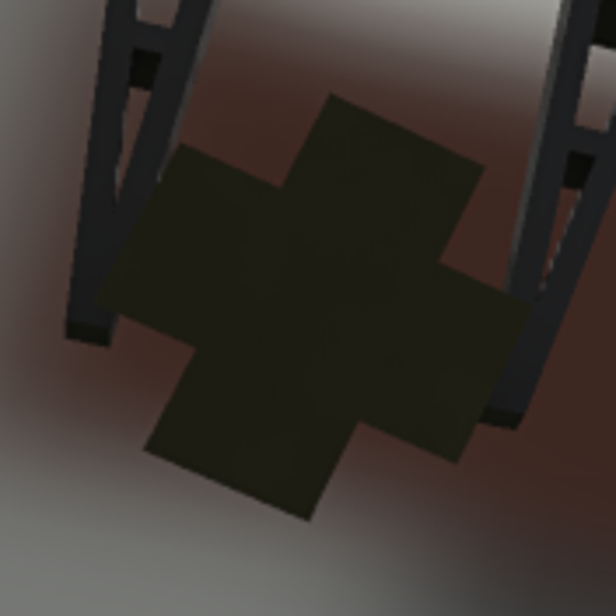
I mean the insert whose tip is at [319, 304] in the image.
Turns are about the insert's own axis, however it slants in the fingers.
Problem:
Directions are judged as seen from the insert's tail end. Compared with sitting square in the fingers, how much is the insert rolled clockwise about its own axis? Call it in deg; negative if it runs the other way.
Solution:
-12
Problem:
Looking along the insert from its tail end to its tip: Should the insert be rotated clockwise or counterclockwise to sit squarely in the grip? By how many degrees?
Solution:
12° clockwise
